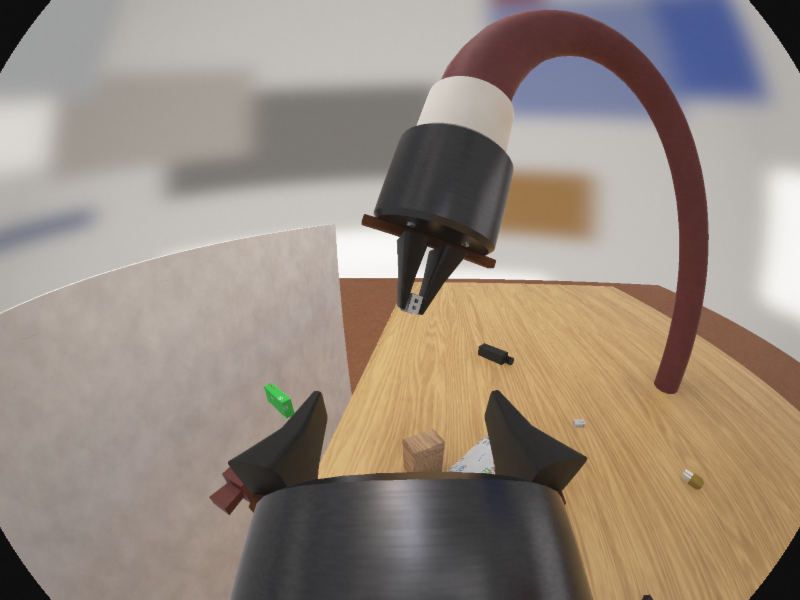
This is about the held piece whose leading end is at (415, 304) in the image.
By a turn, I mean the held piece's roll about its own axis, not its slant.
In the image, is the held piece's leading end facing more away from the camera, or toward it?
toward
